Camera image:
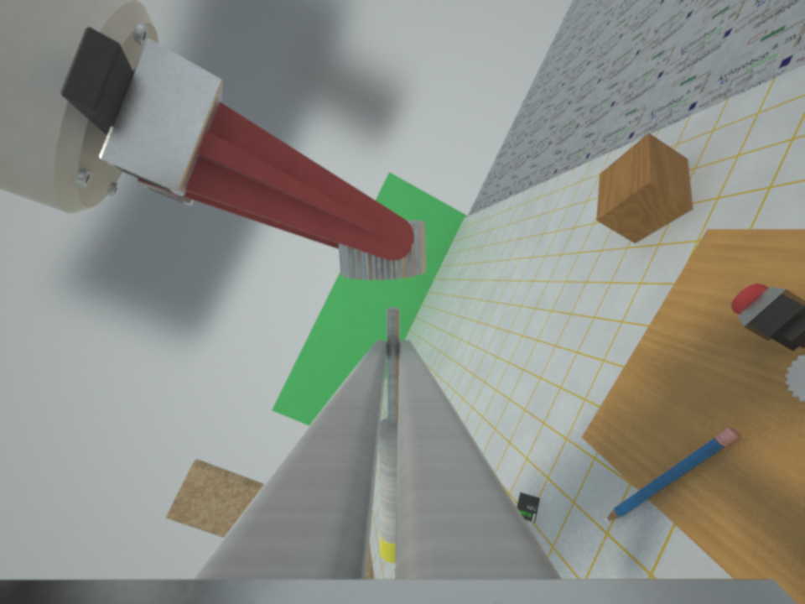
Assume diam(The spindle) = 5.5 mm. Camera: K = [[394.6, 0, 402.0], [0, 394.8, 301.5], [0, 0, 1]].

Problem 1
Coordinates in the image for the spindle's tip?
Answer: x=393, y=308
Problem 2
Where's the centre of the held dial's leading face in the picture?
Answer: x=383, y=271
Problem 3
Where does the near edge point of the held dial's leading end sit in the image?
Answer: x=383, y=279
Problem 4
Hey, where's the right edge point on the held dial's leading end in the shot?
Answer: x=422, y=270
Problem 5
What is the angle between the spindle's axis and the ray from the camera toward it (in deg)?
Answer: 77°
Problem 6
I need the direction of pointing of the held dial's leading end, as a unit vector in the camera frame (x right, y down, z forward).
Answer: [0.03, 0.97, 0.26]
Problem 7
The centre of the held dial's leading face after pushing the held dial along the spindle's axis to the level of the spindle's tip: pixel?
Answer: x=383, y=309
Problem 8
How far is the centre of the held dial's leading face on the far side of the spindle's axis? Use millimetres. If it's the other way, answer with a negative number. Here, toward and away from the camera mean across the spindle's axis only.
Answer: -1.7
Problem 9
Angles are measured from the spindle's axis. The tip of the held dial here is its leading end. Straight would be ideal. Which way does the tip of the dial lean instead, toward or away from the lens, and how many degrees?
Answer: Away from the lens, 3°
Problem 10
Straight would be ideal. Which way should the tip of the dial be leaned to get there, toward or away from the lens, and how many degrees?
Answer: Toward the lens, 3°
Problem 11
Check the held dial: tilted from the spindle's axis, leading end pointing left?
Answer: no
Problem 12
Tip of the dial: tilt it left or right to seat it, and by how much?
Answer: Left by 2°
